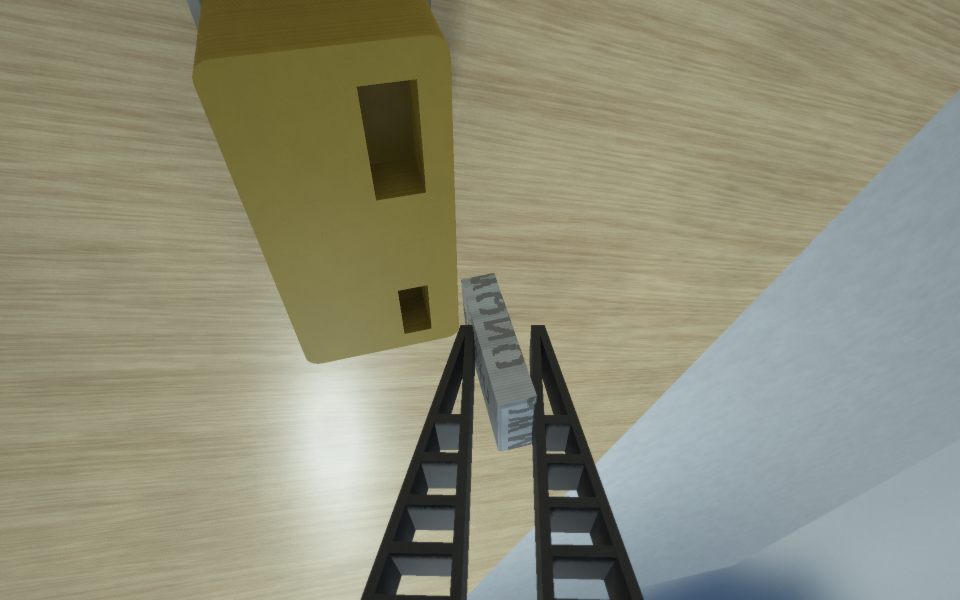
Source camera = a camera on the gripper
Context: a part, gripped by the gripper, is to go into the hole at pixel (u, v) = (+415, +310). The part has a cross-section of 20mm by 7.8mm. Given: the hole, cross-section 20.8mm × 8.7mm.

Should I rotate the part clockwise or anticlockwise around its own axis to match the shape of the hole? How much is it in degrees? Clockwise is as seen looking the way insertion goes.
clockwise, 2°
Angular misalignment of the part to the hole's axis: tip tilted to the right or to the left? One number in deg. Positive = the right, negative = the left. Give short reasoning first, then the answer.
Tip at (478, 301)
30 mm back along its center line: (511, 408)
If it were straight, that would be at (514, 408)
The difference has a component of 3.6 px to the left
At about 4.75 px/mm, that's 3.6 / 4.75 = 0.8 mm
Its back end leans asin(0.8 / 30) = 2° that way, so its tip points to the right
=> 2
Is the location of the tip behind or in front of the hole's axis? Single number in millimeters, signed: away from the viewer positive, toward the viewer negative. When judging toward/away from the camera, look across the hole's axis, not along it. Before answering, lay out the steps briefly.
Tip at (478, 301), hole at (415, 310)
Gap along the axis ≈ 22.7 mm
Pushed straight in, it lands at (456, 238)
Its miss has a component of 57.6 px toward the viewer
Scale that way ≈ 2.34 px/mm
Offset = 57.6 / 2.34 = 24.6 mm
=> -24.6
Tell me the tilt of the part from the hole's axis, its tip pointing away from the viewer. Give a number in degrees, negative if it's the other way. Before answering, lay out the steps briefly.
If it were straight, the part would be seen about 52° from end-on
It's seen about 51° from end-on
Its back end leans 52 - 51 = 1° toward the viewer, so its tip points away from the viewer
=> 1
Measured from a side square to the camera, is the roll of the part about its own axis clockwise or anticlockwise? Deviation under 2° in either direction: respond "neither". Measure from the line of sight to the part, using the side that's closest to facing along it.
clockwise
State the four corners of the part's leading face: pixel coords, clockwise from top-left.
(463, 278), (490, 273), (491, 322), (467, 327)
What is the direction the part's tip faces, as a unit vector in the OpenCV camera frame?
[-0.23, -0.74, 0.63]
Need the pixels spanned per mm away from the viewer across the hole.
2.1
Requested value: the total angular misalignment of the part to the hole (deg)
2°
